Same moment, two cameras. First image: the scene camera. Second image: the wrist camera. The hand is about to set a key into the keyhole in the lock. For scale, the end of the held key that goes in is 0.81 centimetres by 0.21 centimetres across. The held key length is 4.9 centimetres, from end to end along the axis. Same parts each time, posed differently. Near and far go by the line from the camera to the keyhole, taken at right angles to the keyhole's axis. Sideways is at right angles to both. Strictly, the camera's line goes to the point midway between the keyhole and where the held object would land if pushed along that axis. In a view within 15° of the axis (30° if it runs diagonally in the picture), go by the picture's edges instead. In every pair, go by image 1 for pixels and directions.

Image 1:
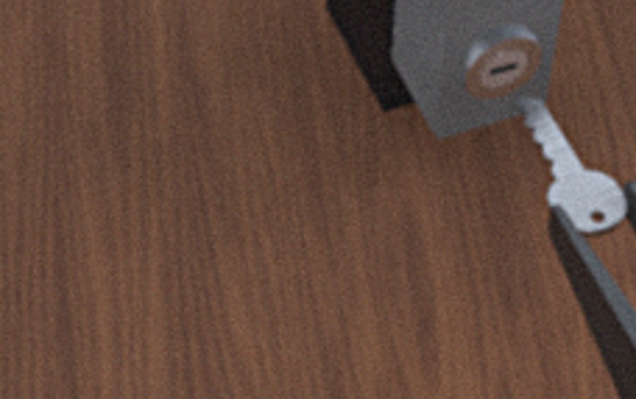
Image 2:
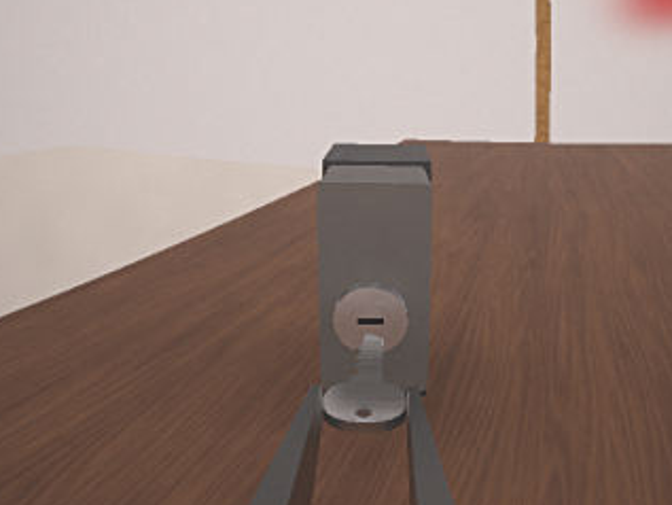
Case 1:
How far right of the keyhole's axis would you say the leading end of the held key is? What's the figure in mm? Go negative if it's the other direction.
0.0
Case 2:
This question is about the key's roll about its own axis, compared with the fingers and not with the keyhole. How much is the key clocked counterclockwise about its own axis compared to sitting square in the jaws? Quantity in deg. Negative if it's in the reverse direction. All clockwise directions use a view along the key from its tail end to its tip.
0
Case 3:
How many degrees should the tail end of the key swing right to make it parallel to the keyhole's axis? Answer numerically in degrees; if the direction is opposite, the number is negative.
0
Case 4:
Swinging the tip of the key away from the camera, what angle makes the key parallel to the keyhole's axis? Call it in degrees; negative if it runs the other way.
0

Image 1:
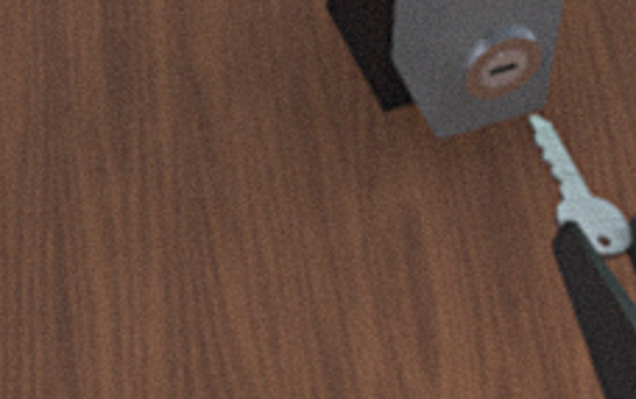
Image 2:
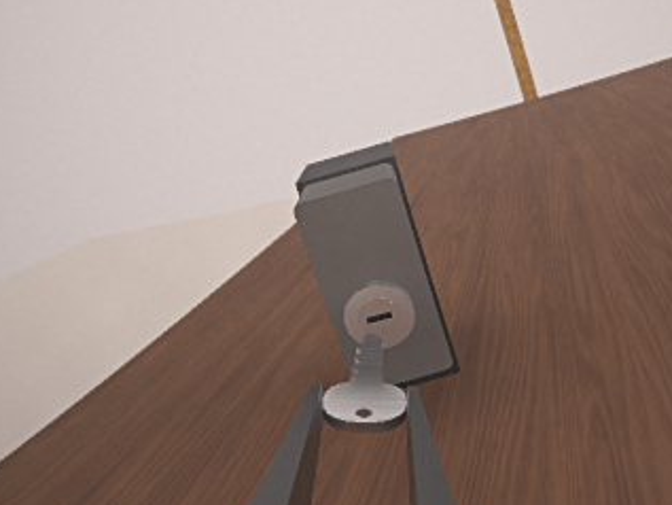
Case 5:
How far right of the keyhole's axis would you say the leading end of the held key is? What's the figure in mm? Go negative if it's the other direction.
-0.6
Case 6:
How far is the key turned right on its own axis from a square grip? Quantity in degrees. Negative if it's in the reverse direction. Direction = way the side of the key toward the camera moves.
0
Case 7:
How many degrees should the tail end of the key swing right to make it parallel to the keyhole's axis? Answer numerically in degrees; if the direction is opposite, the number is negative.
2
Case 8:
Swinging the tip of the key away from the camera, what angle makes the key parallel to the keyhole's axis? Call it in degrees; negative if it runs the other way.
-1

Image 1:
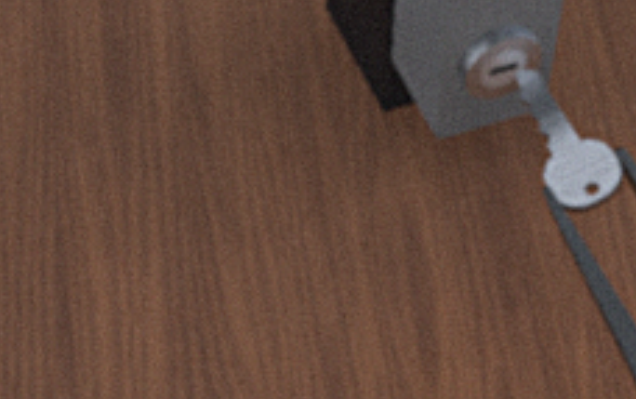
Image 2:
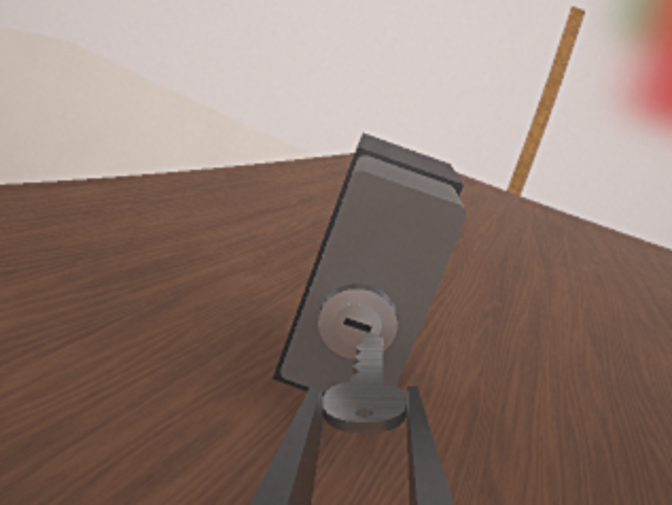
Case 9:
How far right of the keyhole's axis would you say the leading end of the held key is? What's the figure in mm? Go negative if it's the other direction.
3.1
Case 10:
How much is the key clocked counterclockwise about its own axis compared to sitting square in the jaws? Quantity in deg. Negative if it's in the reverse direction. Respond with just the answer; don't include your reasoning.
0
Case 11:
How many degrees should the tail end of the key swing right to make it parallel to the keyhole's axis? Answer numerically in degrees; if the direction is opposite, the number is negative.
0
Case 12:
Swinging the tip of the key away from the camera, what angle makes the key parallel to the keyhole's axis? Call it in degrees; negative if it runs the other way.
0

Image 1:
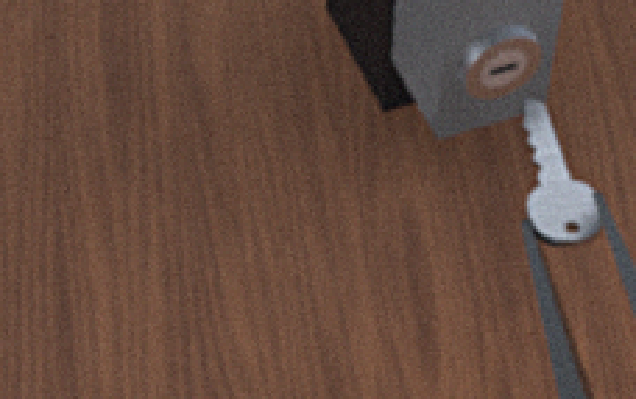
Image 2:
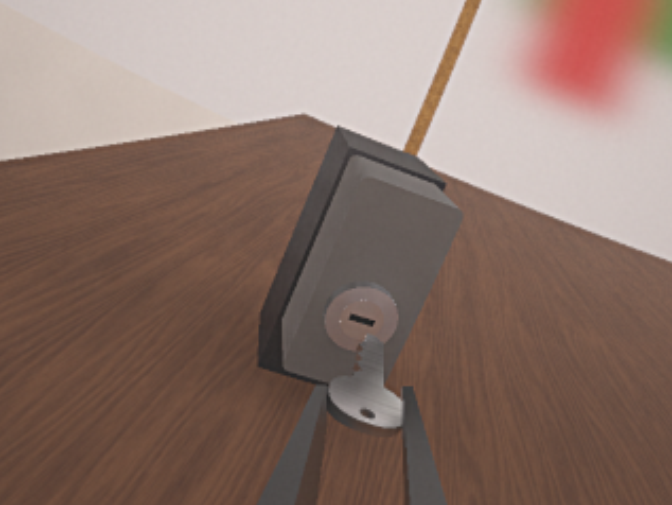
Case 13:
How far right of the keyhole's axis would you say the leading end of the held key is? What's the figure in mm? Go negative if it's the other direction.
0.6
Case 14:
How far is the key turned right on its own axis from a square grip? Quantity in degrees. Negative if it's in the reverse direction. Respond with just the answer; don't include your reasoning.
23
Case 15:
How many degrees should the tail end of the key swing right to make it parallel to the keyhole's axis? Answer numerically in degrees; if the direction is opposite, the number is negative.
10

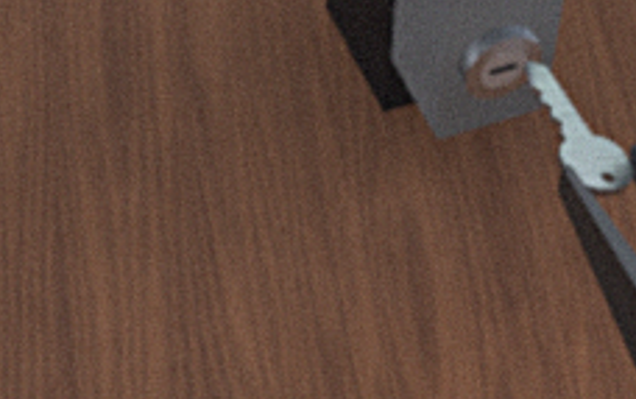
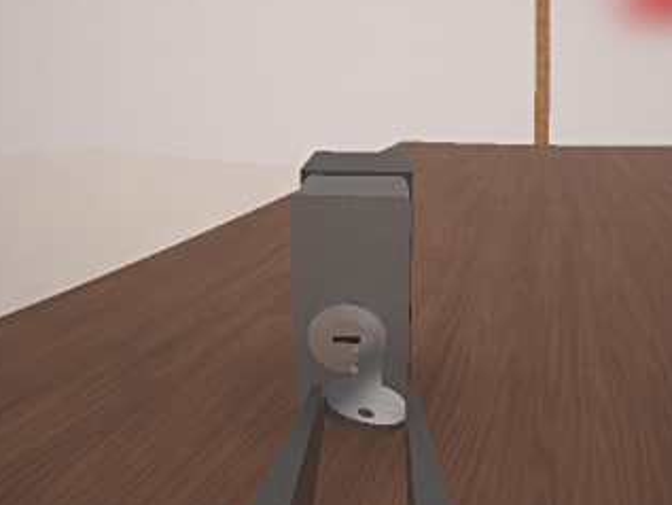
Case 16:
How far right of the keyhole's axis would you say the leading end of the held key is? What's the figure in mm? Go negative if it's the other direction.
6.3
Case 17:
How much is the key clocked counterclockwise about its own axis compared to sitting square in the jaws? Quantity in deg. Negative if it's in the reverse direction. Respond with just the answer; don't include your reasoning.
-15
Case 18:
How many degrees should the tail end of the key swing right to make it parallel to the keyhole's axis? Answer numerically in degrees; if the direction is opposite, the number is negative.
-1
